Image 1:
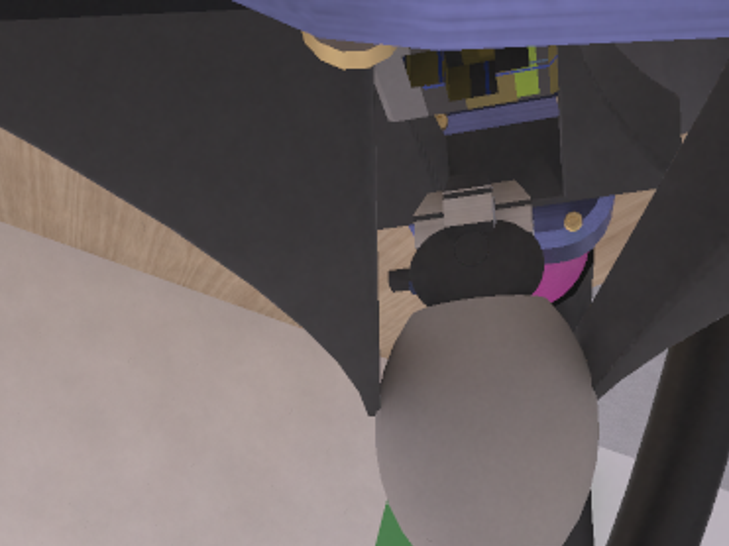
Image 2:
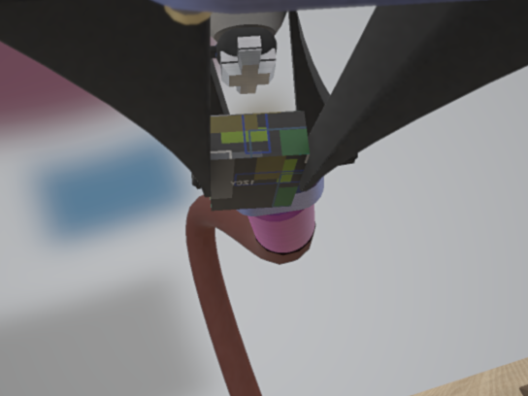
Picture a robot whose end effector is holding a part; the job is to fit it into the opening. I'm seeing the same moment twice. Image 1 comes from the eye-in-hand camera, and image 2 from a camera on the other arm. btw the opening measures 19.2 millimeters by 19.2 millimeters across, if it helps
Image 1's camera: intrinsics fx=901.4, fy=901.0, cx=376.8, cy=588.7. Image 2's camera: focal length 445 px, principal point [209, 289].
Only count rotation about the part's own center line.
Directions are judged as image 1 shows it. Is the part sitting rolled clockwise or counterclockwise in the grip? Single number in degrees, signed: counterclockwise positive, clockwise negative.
12
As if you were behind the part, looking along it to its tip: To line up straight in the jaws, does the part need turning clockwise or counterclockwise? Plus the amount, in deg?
clockwise, 12°
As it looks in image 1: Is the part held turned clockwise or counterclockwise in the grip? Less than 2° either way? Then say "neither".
counterclockwise
